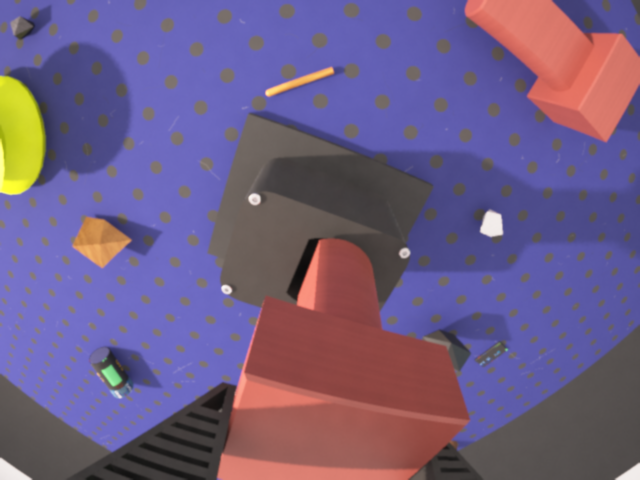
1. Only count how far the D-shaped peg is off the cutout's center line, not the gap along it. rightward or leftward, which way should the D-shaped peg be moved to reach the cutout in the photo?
leftward
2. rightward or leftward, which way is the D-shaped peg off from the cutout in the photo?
rightward
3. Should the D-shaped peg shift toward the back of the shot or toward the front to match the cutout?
Toward the back
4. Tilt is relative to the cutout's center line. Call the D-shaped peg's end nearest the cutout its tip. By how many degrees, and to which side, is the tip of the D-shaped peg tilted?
2° to the right
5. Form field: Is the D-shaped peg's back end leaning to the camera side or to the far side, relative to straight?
The back end leans 2° to the camera side.
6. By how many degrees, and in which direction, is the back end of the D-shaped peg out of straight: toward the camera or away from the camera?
2°, toward the camera
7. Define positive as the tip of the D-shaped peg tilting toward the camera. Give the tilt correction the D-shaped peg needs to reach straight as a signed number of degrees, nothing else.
2
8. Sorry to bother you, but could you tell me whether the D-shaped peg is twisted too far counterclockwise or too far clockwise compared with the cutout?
Counterclockwise
